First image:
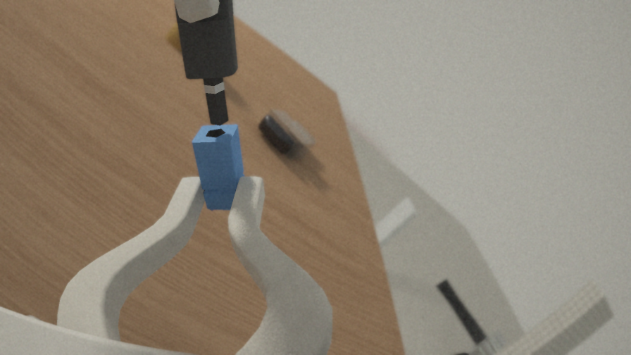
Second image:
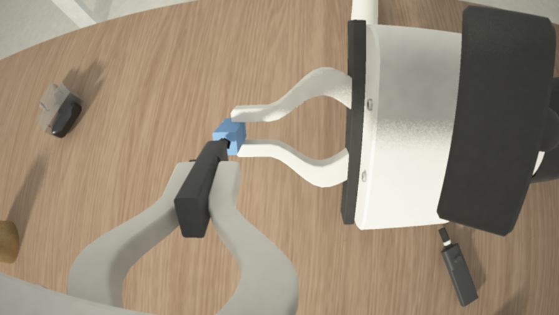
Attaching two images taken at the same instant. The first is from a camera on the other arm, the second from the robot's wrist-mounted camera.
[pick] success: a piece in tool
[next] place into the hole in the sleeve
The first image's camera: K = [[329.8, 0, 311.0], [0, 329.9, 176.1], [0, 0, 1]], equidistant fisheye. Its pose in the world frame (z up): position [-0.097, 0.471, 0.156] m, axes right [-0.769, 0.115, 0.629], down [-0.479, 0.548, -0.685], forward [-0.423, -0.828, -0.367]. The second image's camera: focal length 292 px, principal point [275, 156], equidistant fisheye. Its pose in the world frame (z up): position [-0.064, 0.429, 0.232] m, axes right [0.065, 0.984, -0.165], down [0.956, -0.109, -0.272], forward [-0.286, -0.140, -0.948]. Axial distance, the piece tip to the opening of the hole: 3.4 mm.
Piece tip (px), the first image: [219, 121]
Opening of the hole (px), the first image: [215, 133]
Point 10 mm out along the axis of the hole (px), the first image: [210, 99]
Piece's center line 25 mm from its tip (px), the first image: [206, 31]
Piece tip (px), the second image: [222, 143]
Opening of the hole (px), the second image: [225, 143]
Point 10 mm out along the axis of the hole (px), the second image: [219, 152]
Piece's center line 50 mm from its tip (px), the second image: [195, 205]
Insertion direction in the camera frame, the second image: [0.08, -0.40, 0.91]
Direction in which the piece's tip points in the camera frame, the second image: [-0.01, -0.39, 0.92]
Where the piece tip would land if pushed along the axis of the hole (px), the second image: [224, 140]
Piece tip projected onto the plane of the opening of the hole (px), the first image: [221, 132]
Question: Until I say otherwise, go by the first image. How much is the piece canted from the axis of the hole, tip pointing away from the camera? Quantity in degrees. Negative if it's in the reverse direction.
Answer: +6
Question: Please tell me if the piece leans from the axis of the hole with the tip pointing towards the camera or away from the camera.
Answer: Away
